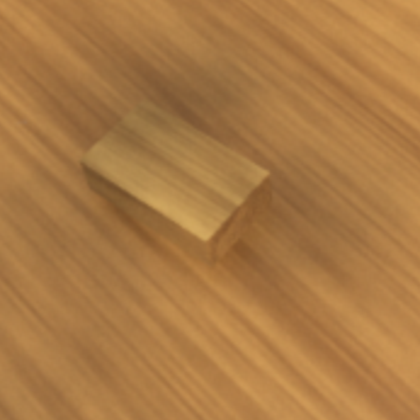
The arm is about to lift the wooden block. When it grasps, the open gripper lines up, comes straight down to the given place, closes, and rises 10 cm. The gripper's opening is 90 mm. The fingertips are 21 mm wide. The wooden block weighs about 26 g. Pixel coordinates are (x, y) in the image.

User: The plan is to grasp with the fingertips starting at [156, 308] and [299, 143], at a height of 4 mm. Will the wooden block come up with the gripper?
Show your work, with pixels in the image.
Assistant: Way in: clear.
The fingers overlap it by 15 mm from their tips.
Width at the pads: 36 mm
Once gripped, the pads press on it head-on.
Weight: about 26 g
Center of mass: [177, 181], 26 mm horizontally from the middle of where it's gripped
The pads can hold that.
Answer: Yes.
